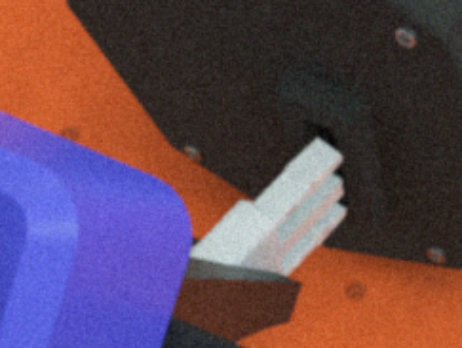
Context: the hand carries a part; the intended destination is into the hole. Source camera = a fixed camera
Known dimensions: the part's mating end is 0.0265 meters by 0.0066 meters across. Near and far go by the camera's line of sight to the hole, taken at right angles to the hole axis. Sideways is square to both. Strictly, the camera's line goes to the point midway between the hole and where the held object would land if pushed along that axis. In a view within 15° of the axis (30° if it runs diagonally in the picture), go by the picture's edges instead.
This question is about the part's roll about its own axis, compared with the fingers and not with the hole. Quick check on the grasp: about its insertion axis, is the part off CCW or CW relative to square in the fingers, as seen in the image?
CW
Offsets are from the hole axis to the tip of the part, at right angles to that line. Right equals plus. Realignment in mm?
-2.5 mm
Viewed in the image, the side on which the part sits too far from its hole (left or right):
Right
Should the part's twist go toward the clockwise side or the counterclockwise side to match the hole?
counterclockwise
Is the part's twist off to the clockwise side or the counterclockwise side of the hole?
clockwise
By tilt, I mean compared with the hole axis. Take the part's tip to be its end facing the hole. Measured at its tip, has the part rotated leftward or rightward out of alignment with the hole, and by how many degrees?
Rightward, 9°
